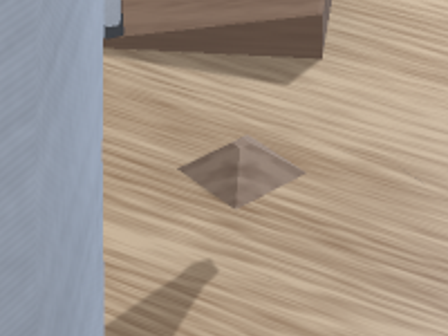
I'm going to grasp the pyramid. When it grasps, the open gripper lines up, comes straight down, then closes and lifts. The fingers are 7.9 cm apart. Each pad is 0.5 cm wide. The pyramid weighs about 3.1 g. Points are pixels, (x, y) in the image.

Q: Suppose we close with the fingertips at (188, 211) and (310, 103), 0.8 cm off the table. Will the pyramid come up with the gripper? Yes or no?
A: No
